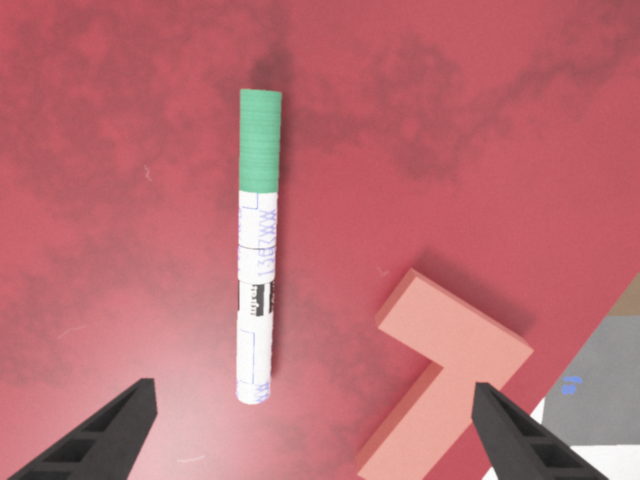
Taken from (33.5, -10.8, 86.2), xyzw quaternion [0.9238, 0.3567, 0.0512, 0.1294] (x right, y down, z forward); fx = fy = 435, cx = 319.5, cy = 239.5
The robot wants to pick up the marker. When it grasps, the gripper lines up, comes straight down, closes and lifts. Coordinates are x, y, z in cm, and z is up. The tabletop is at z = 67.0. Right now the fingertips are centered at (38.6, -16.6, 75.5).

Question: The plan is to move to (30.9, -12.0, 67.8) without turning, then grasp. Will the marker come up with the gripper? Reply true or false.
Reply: true

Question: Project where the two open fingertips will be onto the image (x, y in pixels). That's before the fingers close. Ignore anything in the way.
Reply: (137, 90) and (362, 94)

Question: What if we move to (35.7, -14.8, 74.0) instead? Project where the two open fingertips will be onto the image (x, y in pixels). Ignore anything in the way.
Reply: (129, 268) and (431, 272)
